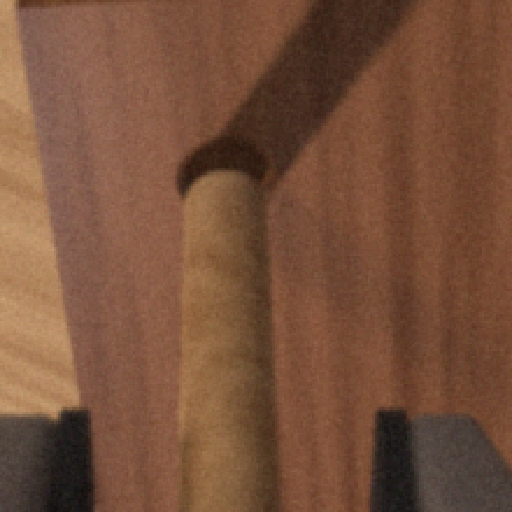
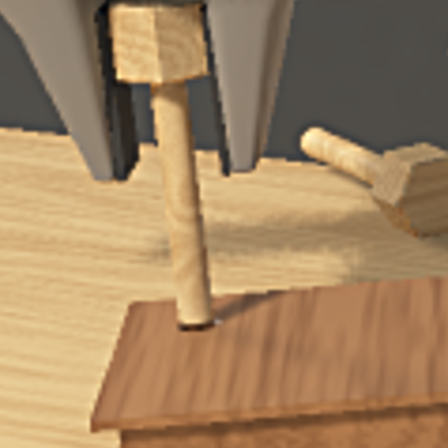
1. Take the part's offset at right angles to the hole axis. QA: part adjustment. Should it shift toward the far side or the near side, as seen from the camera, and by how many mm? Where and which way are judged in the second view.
Far side, 0.9 mm
